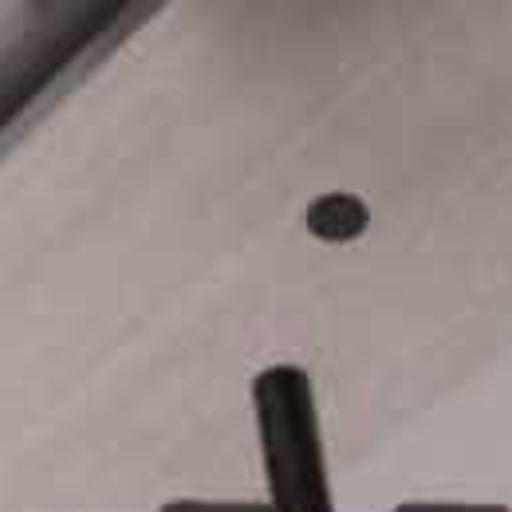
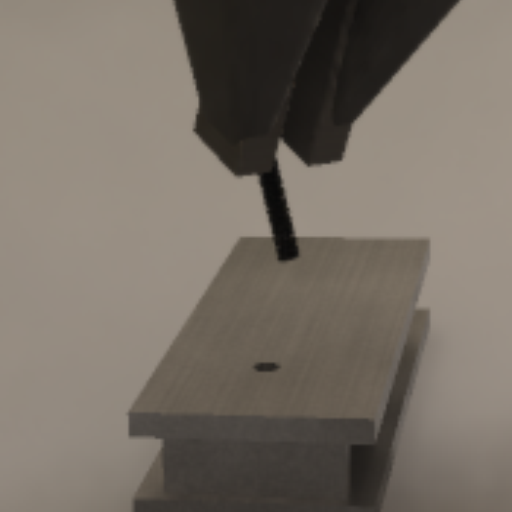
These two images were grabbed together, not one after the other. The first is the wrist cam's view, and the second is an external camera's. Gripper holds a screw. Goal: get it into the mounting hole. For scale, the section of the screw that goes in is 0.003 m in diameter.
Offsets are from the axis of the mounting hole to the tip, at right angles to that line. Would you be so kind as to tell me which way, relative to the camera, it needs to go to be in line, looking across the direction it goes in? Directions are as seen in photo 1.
Away from the camera
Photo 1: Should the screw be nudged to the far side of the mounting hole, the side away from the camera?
Yes
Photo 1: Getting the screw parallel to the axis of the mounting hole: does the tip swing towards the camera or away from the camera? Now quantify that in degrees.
away, 10.8 degrees
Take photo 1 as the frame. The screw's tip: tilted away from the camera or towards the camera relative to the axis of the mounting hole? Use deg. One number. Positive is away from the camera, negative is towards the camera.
-10.8
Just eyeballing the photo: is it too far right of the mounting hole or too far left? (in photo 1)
It's too far left.
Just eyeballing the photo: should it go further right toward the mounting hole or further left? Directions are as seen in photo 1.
It should go further right.
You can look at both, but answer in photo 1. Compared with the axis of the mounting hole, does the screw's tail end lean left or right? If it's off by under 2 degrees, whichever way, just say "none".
right
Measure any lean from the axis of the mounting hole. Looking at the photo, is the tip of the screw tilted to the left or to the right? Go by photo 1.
To the left.
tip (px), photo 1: [280, 380]
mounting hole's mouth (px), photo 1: [337, 217]
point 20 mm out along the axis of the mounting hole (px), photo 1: [347, 489]
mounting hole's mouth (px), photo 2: [266, 367]
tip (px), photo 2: [289, 258]
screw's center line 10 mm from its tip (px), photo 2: [270, 179]
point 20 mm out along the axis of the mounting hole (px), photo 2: [262, 209]
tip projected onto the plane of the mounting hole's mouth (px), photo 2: [291, 364]
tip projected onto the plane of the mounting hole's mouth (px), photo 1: [278, 203]
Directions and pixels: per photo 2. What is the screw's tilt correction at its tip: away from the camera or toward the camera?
The tip needs 4.8° away from the camera.
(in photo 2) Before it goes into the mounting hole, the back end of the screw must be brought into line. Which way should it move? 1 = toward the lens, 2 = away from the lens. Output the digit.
1
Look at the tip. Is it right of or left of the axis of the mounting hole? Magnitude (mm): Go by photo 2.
right, 3.1 mm
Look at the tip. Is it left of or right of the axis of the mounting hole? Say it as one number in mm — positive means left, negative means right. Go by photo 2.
-3.1
